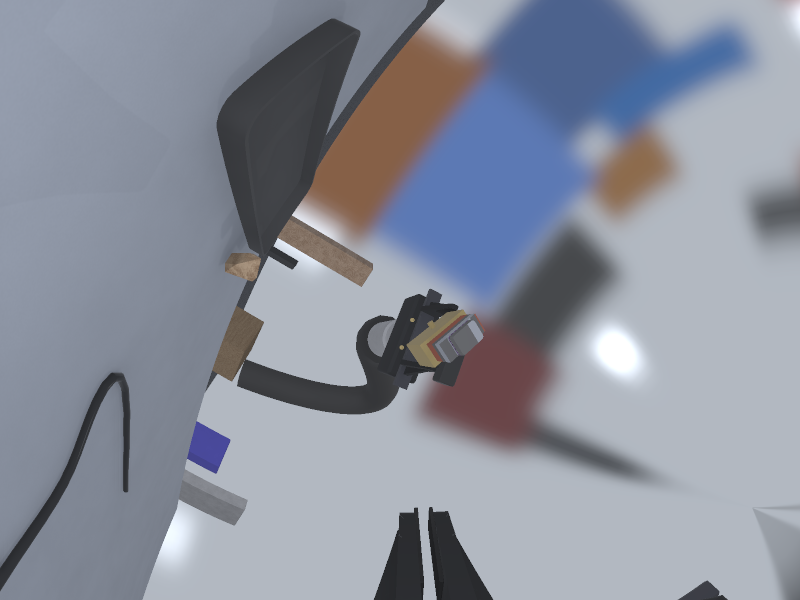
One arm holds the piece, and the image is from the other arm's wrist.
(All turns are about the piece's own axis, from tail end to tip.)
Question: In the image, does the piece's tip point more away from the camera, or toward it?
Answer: Toward
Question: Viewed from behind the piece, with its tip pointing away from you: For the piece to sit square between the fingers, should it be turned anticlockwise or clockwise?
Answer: Clockwise
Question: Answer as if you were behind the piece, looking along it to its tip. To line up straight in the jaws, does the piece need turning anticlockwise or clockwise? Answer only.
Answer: Clockwise
